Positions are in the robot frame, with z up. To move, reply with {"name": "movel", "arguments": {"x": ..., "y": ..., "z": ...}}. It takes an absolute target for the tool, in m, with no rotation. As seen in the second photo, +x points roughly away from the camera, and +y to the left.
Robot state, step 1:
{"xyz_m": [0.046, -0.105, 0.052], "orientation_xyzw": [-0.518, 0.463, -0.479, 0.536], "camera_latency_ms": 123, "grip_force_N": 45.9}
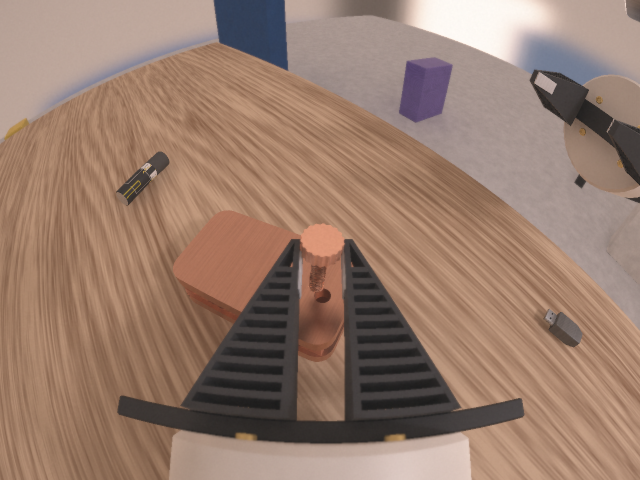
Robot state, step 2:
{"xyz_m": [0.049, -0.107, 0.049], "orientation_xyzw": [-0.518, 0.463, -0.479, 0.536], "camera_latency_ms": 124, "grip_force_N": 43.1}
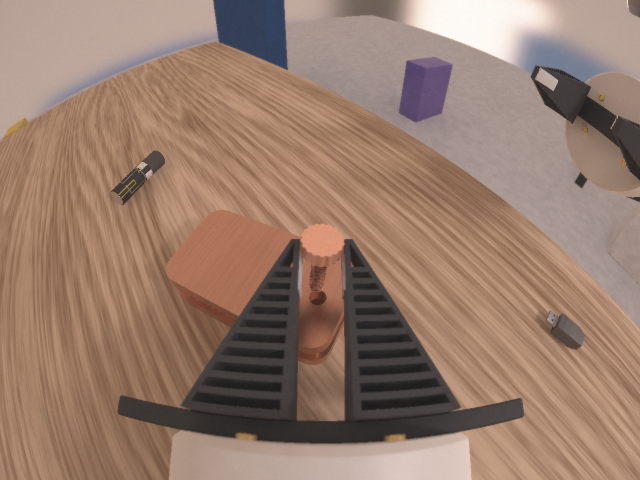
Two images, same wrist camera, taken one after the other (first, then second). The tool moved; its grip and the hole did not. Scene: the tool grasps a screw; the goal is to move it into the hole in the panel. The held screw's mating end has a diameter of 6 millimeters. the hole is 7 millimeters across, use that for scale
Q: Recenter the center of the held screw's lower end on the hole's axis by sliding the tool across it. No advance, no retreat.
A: {"name": "movel", "arguments": {"x": 0.046, "y": -0.108, "z": 0.049}}
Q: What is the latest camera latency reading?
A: 124 ms
